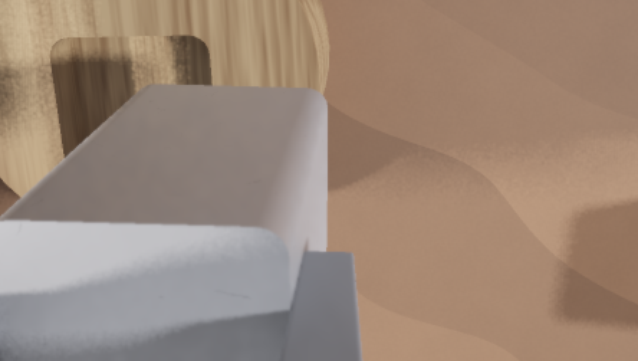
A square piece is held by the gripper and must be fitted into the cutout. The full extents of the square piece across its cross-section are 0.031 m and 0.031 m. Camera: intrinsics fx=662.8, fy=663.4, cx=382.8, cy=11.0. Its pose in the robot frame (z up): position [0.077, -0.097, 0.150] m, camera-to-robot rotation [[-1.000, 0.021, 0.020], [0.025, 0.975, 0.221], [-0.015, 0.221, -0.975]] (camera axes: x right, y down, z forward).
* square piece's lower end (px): (233,175)
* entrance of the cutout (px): (136,112)
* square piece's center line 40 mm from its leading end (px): (145,349)
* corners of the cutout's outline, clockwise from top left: (47,38), (208,34), (220,184), (68,186)
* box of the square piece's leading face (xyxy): [133, 83, 327, 262]
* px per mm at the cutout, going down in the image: 4.6
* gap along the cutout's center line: 27.7 mm
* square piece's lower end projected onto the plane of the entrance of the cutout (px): (265,113)
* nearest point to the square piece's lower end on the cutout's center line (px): (72,175)
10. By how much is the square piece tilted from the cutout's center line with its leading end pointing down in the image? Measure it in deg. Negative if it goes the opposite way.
0
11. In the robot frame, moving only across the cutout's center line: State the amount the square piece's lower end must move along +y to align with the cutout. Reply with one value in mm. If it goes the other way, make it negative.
-0.5
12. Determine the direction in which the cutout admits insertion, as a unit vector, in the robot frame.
[0.00, 0.00, -1.00]
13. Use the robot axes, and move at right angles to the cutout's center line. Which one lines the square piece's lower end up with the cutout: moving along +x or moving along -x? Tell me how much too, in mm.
+x, 26.7 mm
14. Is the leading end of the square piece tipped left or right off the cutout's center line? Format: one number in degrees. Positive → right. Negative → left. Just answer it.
0
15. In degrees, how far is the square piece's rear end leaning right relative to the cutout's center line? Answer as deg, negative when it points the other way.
0
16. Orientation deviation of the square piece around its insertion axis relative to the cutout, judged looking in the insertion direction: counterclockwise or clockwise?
clockwise
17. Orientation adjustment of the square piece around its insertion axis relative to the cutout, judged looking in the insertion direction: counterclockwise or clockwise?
counterclockwise
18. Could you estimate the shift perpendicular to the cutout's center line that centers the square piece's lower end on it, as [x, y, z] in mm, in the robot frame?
[26.7, -0.5, 0.0]
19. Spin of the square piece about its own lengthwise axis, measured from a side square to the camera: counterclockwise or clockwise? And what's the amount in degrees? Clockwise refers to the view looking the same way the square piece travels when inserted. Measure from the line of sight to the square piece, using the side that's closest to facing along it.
counterclockwise, 26 deg
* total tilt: 0 deg
